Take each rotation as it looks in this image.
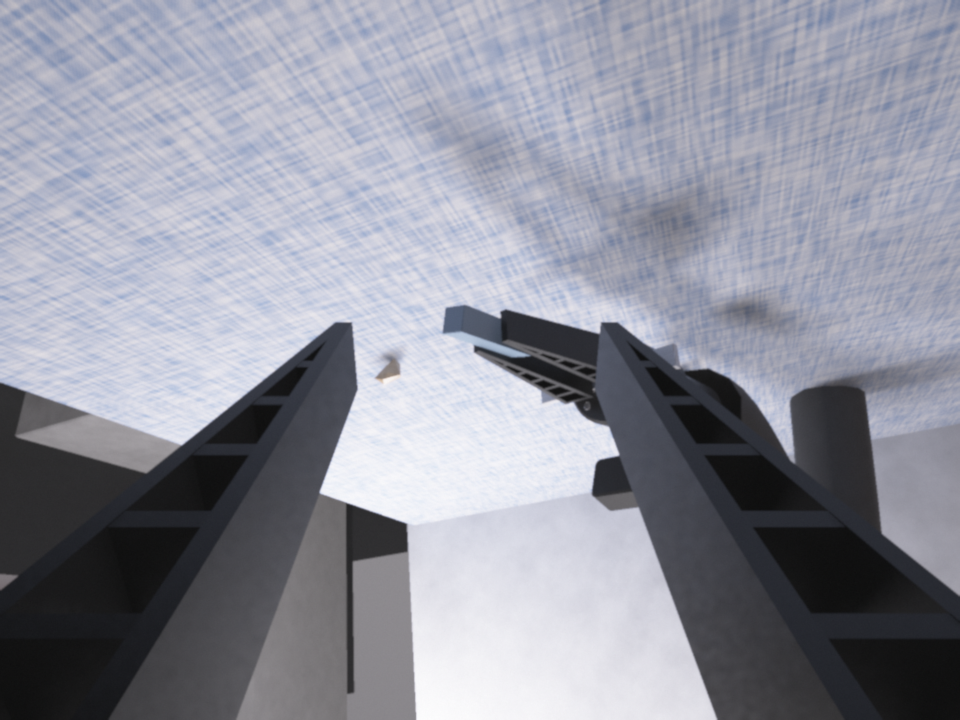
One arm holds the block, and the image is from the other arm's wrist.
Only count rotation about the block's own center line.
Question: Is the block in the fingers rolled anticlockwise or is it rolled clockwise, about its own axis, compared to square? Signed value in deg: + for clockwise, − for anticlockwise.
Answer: +13.3
